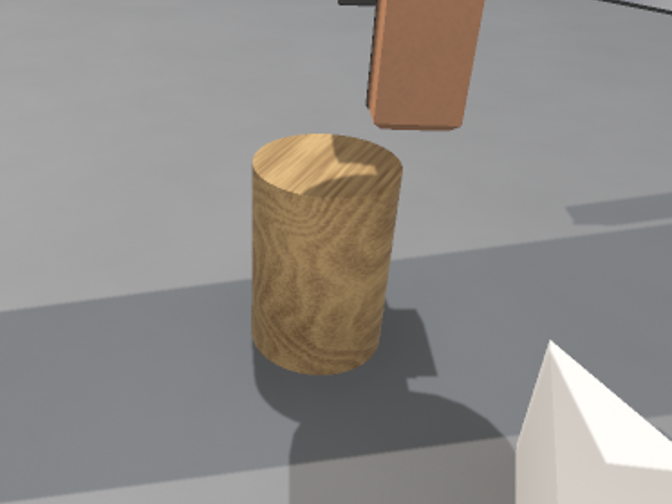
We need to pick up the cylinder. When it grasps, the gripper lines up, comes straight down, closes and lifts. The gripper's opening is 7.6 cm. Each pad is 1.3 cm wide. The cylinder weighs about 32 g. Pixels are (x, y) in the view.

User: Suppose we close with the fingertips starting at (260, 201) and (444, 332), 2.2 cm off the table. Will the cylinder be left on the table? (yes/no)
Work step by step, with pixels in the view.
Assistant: Way in: clear.
The fingers overlap it by 3.0 cm from their tips.
Width at the pads: 3.5 cm
Once gripped, the pads press on it about 5° from head-on.
Weight: about 32 g
Center of mass: (320, 253), 0.7 cm horizontally from the middle of where it's gripped
The pads can hold that.
Answer: no
